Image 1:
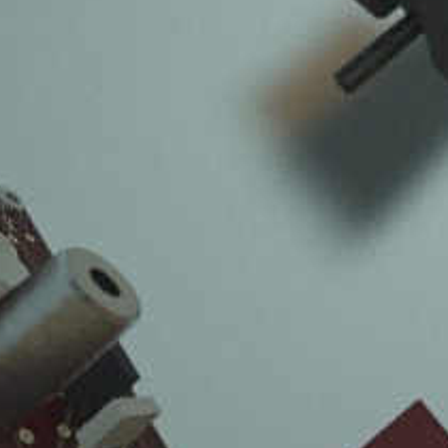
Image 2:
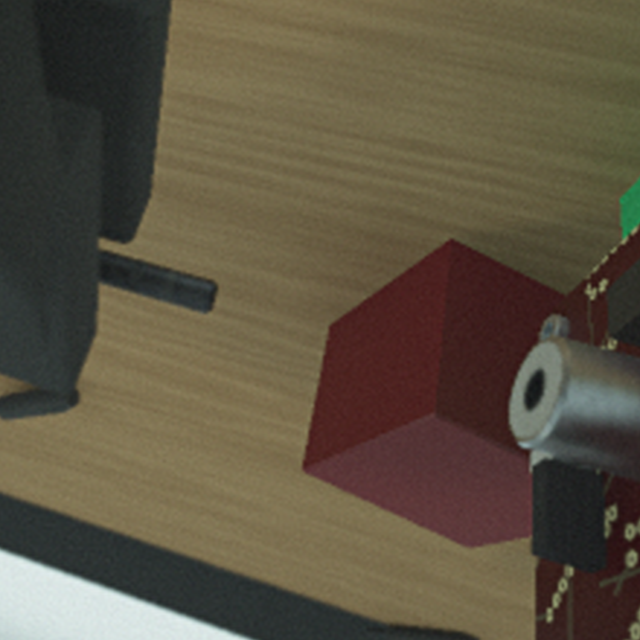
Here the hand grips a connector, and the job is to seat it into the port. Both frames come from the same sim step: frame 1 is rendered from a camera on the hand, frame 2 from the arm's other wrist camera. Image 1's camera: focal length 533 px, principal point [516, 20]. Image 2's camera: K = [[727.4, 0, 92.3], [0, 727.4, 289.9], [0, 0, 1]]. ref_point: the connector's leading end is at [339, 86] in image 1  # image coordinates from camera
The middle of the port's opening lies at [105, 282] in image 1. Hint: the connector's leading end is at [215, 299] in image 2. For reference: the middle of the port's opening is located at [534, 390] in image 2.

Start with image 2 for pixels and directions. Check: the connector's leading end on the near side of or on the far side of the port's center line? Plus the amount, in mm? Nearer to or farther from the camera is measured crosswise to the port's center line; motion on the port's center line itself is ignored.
0 mm
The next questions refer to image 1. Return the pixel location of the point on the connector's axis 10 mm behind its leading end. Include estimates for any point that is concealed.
[399, 36]
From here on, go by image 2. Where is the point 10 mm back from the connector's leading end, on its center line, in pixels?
[120, 271]
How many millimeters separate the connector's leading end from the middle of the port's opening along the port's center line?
30 mm
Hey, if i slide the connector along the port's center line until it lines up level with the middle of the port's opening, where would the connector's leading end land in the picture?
[535, 389]
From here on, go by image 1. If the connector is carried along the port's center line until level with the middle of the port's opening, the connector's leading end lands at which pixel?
[104, 282]
